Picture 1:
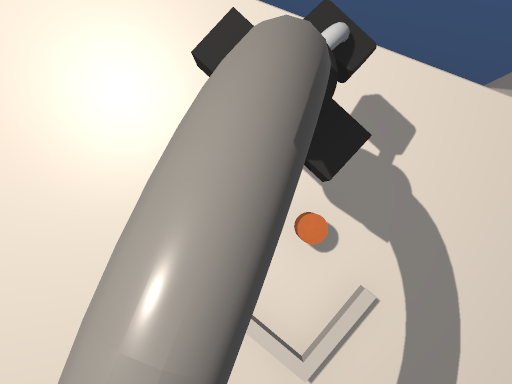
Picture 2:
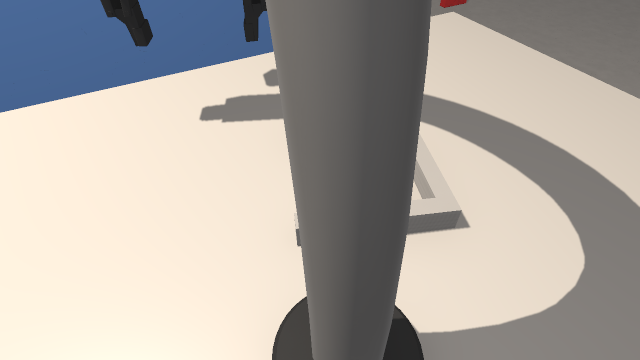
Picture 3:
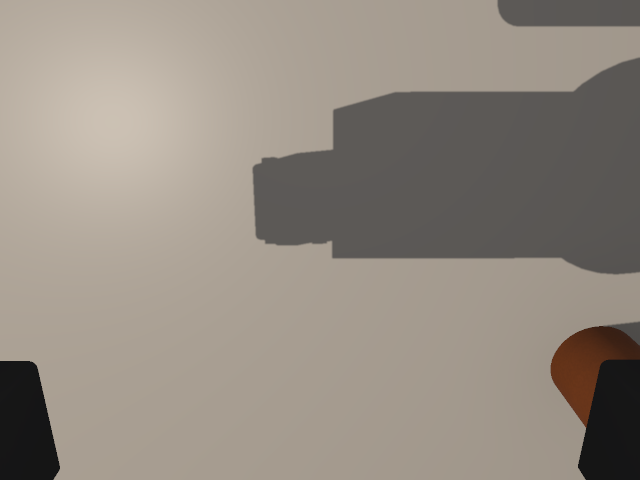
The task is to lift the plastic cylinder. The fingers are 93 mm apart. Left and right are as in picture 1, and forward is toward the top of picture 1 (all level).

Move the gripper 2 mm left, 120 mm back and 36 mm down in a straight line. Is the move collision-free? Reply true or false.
true
